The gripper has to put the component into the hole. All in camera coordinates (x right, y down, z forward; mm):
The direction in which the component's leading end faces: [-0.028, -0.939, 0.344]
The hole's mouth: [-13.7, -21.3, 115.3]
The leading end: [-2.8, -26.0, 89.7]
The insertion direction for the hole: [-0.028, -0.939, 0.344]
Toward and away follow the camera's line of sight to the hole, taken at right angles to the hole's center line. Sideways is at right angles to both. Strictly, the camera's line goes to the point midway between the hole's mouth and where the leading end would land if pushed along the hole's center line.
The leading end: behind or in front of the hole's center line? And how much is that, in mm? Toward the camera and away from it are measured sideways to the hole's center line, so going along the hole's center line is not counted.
In front, 26.3 mm
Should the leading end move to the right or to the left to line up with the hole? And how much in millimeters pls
Left, 8.8 mm
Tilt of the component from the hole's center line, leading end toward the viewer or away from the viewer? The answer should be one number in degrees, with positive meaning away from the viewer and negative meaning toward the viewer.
0
